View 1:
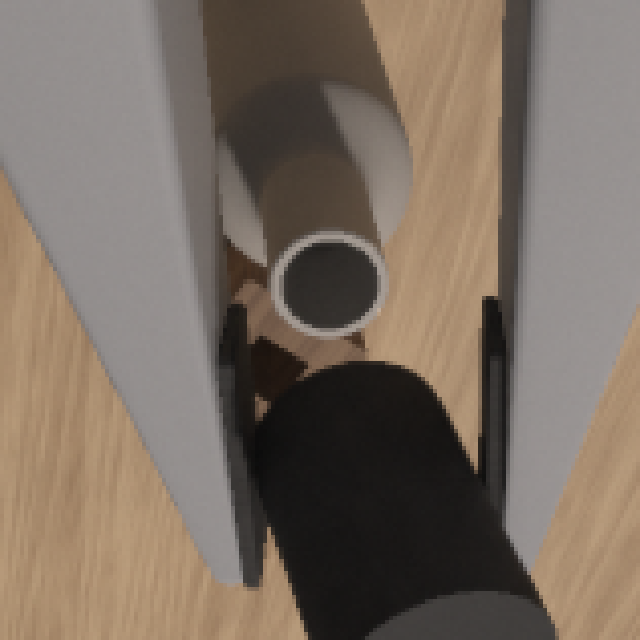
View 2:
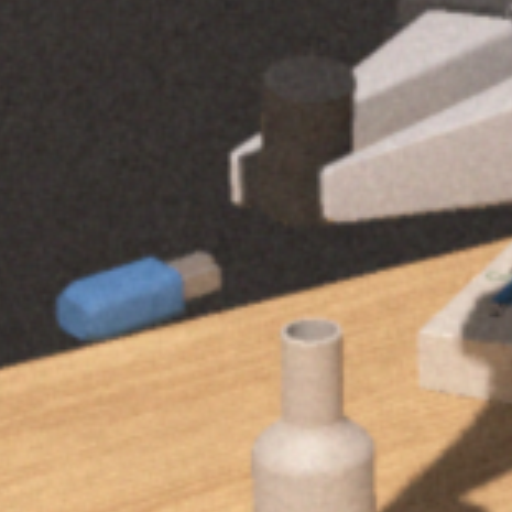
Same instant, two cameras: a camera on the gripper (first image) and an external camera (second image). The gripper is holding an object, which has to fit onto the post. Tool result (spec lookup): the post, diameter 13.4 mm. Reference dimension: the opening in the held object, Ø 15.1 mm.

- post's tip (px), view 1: x=330, y=286
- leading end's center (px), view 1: x=348, y=442
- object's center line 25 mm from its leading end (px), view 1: x=426, y=630
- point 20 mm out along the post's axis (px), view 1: x=348, y=383
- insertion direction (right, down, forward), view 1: [-0.14, -0.68, 0.72]
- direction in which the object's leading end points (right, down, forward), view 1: [-0.29, -0.72, 0.63]
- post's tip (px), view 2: x=311, y=330
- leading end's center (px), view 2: x=304, y=202
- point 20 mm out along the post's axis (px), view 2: x=309, y=244
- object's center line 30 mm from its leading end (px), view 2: x=309, y=79
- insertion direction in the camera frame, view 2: [-0.02, 0.95, 0.31]
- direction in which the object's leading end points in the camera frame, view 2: [-0.10, 0.88, 0.46]
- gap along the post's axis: 29.4 mm
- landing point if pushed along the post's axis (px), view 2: x=306, y=330
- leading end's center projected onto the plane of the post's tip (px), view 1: x=322, y=291

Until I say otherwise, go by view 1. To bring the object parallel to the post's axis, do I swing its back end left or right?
left

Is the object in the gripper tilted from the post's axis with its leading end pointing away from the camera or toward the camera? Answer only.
toward

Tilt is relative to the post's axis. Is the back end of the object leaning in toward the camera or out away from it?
away

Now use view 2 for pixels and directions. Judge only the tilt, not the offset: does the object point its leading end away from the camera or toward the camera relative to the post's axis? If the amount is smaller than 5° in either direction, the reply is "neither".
away

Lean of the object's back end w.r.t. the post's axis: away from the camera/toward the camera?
toward
